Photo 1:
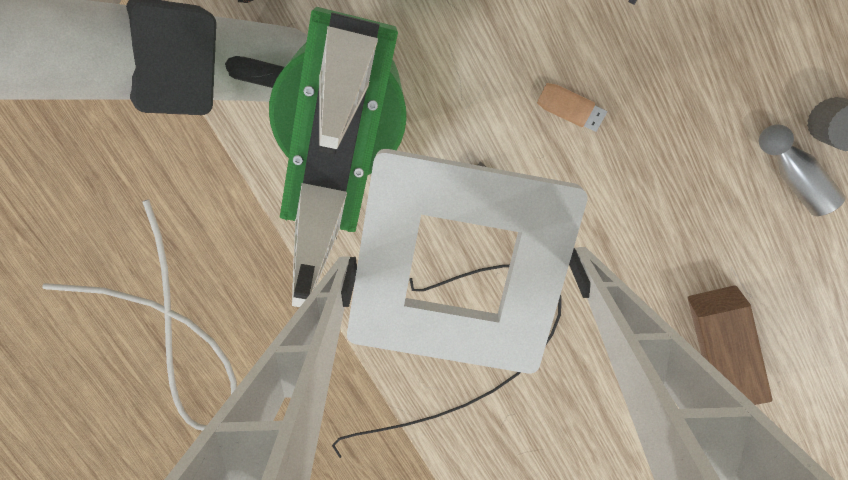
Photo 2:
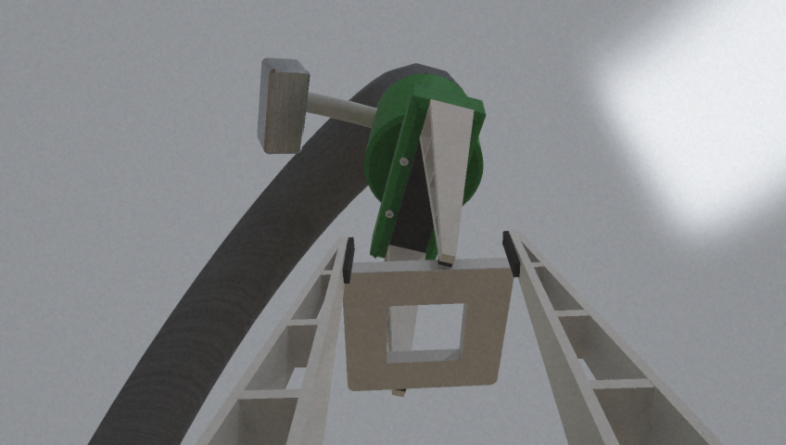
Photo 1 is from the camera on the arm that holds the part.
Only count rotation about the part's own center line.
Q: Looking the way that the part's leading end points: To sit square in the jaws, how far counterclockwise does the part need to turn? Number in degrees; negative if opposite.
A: 13
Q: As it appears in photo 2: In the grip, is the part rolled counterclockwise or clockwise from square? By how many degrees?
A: Counterclockwise, 13 degrees
